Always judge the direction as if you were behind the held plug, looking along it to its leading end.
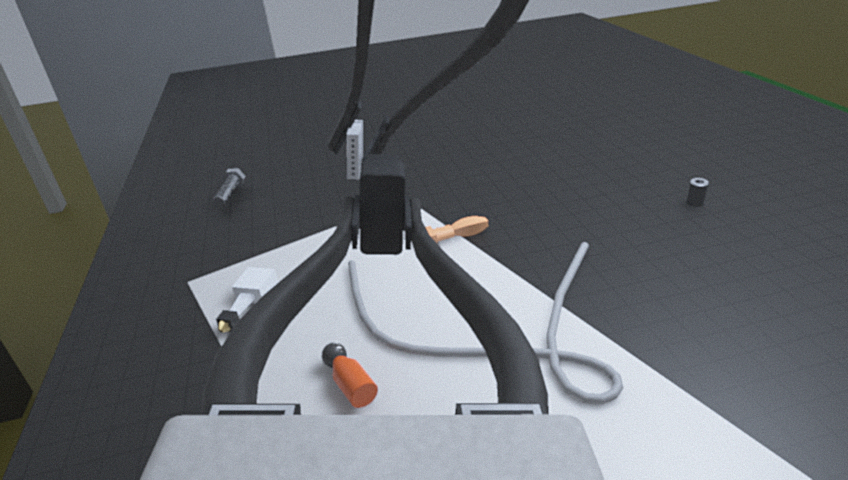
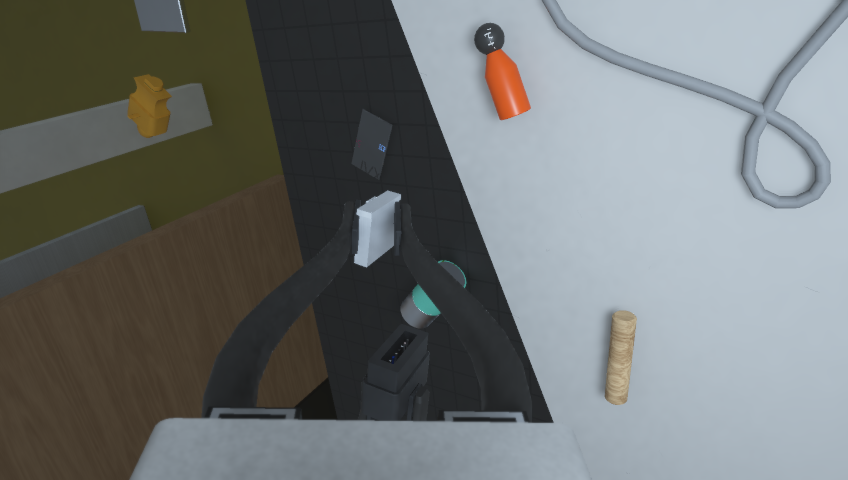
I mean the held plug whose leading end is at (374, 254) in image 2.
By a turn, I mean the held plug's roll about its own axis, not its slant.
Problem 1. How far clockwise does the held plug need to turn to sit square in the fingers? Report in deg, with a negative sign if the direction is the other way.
-27
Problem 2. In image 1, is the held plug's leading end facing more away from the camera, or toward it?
toward
